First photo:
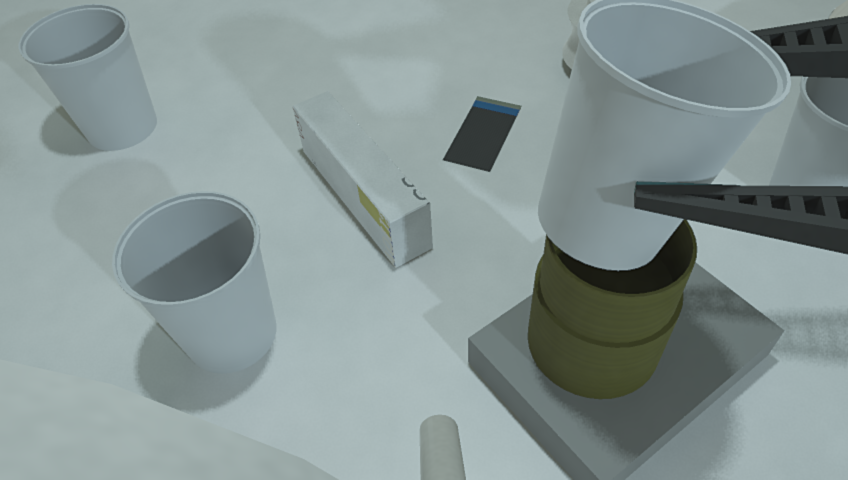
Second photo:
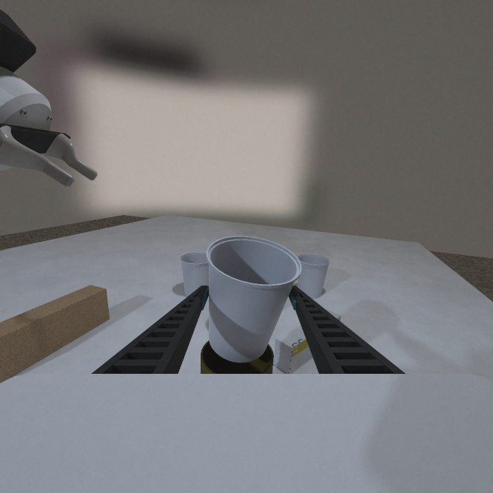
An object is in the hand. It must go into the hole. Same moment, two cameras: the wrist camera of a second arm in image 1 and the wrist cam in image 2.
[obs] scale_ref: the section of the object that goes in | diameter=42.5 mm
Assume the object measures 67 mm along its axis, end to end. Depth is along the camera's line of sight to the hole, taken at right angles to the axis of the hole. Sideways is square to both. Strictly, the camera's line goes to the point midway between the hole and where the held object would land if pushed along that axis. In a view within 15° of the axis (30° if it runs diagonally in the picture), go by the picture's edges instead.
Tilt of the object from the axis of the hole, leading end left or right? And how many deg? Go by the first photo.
Left, 9.6°
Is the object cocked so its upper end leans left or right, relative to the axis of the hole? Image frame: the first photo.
Right
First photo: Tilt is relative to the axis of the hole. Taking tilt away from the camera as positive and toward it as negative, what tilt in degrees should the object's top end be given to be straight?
-8.7°
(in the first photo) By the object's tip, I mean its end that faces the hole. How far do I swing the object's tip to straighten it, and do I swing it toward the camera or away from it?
8.7°, away from the camera
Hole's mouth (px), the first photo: (621, 237)
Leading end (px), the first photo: (598, 223)
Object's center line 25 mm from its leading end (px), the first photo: (625, 166)
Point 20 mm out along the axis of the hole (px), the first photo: (631, 197)
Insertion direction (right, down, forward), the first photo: [0.05, 0.63, 0.77]
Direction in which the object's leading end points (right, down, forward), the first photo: [-0.16, 0.69, 0.71]
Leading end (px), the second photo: (238, 337)
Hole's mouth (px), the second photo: (237, 352)
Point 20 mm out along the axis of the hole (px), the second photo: (238, 327)
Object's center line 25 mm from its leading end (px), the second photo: (243, 310)
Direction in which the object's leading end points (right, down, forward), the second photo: [-0.16, 0.88, 0.45]
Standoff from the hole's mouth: 6 mm
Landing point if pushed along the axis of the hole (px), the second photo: (238, 344)
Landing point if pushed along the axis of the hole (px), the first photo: (595, 234)
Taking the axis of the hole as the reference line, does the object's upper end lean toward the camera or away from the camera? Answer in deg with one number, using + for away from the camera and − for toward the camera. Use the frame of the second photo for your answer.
-11.1
